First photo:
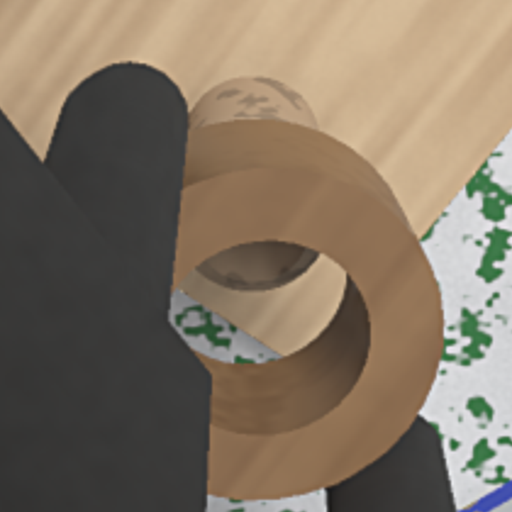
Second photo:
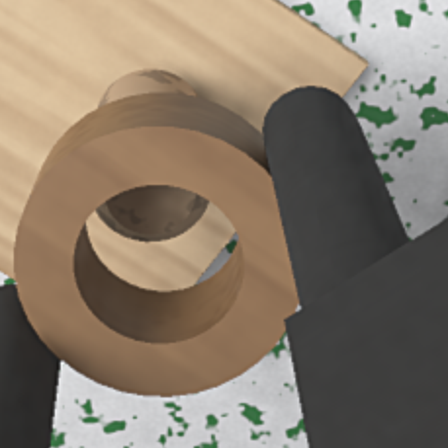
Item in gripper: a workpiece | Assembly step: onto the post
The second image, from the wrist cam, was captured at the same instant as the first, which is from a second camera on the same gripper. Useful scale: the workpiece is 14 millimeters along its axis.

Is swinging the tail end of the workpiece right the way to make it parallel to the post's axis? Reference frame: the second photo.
Yes

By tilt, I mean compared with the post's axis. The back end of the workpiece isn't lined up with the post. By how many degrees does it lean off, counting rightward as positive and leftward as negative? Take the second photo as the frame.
-2.6°

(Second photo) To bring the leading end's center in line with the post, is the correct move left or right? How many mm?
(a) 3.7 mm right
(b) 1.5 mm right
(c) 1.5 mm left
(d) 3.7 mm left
c

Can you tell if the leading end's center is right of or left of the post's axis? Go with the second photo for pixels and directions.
Right

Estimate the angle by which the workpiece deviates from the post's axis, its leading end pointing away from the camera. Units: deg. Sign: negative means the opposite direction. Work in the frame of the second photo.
+5.1

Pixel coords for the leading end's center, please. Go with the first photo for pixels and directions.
[250, 275]

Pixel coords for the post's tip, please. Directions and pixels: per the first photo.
[252, 230]

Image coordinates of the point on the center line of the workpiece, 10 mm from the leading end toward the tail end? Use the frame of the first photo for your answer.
[261, 322]

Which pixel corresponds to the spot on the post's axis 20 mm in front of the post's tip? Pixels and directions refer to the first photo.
[252, 329]

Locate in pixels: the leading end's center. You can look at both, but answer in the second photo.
[163, 219]

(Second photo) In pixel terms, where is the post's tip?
[150, 193]

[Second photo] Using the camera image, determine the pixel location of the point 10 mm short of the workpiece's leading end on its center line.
[159, 252]

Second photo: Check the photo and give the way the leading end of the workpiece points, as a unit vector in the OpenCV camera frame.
[0.05, -0.25, 0.97]

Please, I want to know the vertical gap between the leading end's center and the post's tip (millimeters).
6.6

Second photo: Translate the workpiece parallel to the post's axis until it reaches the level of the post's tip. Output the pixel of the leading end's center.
[163, 194]

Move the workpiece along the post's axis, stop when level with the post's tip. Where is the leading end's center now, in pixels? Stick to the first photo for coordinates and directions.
[250, 245]
